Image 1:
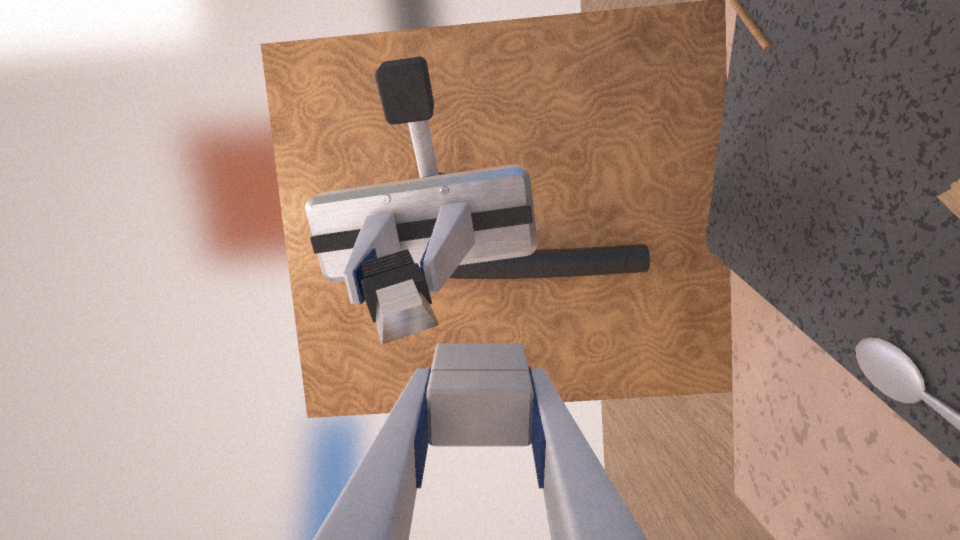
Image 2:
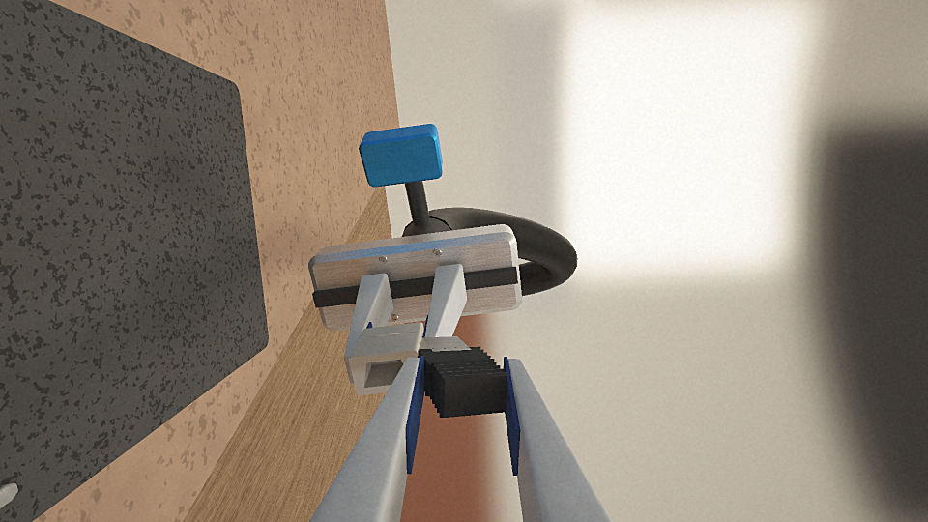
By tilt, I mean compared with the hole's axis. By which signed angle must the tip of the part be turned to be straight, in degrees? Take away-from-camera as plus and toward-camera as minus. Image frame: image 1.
-5.6°
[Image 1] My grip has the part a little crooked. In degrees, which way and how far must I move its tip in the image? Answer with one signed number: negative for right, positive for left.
19.6°
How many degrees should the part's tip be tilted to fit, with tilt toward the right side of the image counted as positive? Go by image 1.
-19.6°
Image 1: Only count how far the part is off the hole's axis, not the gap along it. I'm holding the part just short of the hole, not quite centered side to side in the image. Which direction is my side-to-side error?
Leftward.
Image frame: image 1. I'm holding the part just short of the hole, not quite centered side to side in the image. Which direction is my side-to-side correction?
Rightward.
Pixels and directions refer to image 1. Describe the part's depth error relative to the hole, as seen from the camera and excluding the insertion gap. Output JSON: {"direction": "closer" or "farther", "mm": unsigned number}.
{"direction": "closer", "mm": 8}
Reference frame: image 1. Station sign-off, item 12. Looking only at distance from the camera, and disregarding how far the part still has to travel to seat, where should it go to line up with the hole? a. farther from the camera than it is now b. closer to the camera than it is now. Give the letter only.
a
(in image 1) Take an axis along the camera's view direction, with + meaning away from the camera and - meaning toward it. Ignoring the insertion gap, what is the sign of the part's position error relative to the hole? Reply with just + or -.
-
